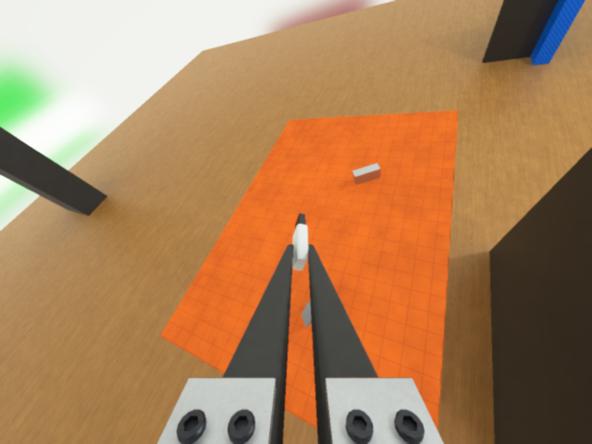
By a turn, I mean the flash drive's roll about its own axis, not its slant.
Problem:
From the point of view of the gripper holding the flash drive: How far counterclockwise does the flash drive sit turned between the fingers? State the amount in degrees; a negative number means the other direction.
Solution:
-15.6
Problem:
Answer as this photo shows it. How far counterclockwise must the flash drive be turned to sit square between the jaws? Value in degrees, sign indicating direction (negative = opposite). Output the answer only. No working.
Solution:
15.6
